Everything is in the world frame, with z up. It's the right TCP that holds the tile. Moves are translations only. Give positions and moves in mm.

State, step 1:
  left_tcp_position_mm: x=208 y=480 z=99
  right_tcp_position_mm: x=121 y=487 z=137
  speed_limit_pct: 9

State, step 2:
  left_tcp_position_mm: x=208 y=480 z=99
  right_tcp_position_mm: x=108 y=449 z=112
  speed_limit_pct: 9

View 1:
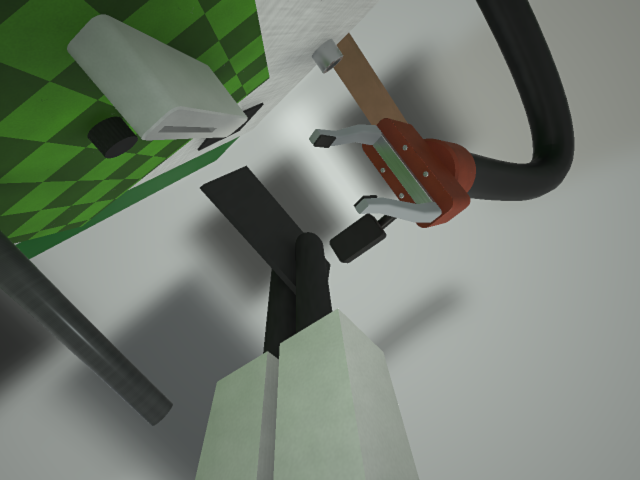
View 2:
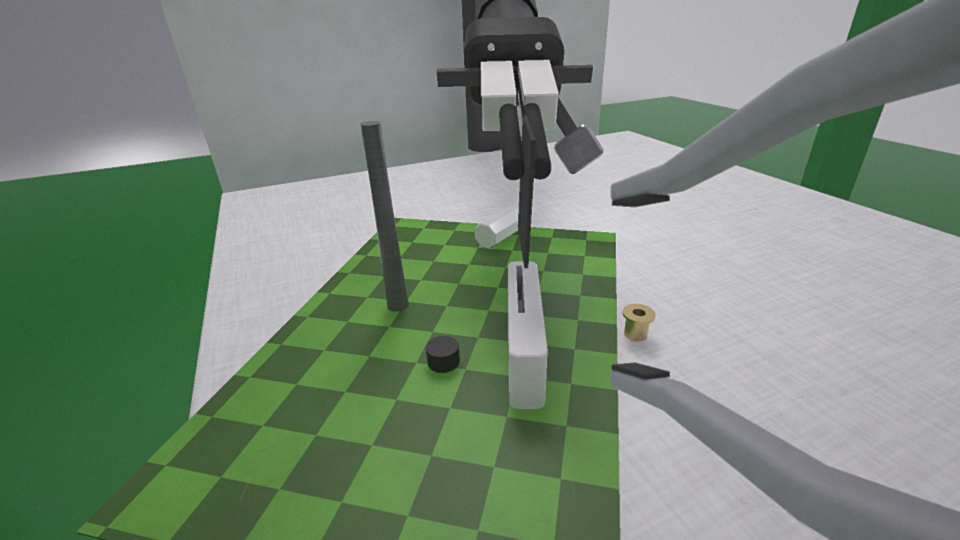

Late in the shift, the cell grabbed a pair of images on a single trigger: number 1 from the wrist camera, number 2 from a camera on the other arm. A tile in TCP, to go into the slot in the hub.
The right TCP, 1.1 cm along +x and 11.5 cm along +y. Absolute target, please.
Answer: x=119 y=564 z=112
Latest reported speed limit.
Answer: 9%
